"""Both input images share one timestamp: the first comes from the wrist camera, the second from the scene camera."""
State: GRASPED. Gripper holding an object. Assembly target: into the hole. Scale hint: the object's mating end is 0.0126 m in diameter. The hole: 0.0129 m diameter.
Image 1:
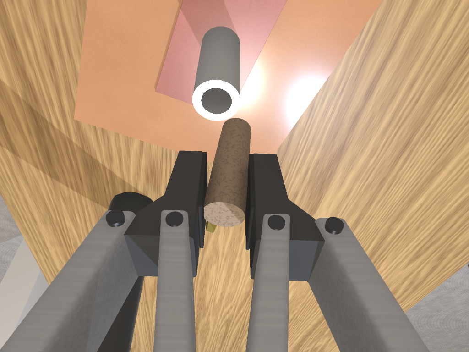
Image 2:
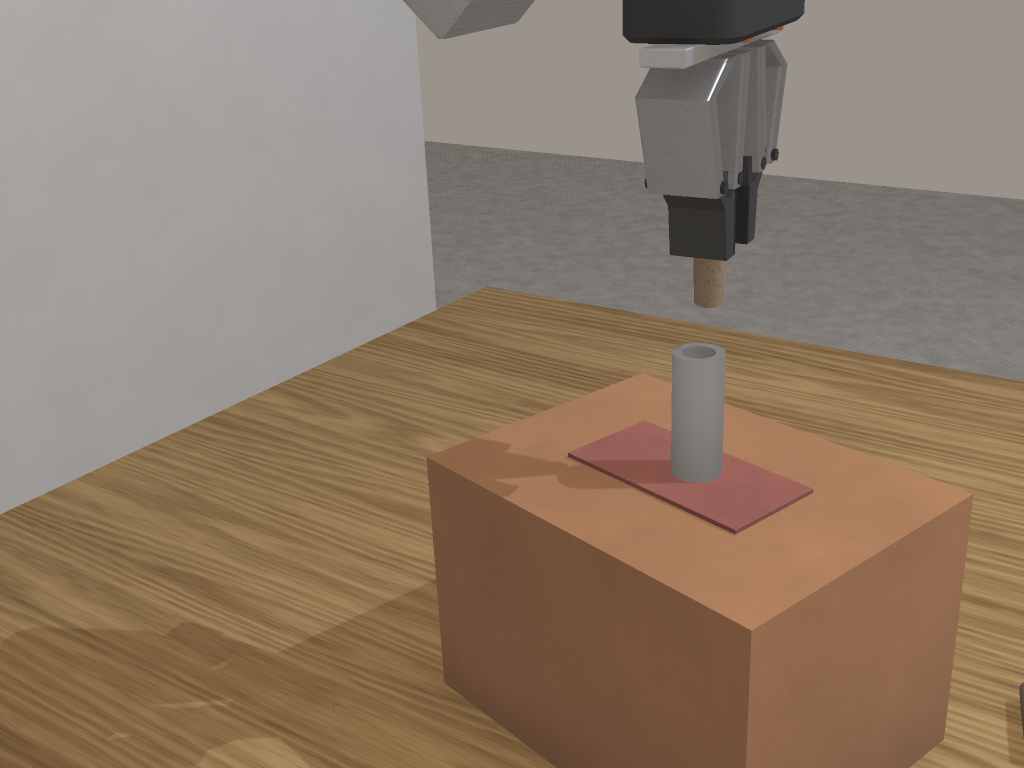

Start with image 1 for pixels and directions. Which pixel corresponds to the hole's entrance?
[216, 101]
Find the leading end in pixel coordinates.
[236, 129]
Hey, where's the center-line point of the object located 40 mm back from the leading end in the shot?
[223, 214]
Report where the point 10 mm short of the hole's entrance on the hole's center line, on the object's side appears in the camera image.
[215, 115]
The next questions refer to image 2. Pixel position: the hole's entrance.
[698, 352]
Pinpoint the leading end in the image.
[708, 301]
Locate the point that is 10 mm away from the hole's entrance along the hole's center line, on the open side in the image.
[699, 327]
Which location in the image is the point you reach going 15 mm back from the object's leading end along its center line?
[709, 265]
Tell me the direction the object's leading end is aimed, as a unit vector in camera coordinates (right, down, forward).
[0.04, 0.88, 0.48]
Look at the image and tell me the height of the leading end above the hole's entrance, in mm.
17.6 mm
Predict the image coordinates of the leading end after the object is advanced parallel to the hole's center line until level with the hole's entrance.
[707, 344]
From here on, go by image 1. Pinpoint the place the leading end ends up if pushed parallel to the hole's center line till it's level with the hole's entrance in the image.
[237, 102]
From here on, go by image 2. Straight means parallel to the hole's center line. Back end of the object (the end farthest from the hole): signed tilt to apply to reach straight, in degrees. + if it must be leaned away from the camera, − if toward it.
6°
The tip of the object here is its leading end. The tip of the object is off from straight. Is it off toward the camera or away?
away
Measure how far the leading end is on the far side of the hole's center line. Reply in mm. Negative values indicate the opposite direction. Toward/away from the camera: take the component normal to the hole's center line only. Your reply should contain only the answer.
8.0
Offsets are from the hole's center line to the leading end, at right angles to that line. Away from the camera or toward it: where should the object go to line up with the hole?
Toward it
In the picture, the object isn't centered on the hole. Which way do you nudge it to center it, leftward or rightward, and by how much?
Leftward, 3.2 mm
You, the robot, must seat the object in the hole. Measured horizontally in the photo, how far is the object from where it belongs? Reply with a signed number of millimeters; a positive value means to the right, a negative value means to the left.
+3.2 mm
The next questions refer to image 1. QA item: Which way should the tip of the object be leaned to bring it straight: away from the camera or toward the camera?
The tip should be leaned 3° away from the camera.
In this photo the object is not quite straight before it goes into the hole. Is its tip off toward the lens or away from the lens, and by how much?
Toward the lens, 3°
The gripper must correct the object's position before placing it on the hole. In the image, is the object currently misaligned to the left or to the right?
To the right
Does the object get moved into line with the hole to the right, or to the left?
left
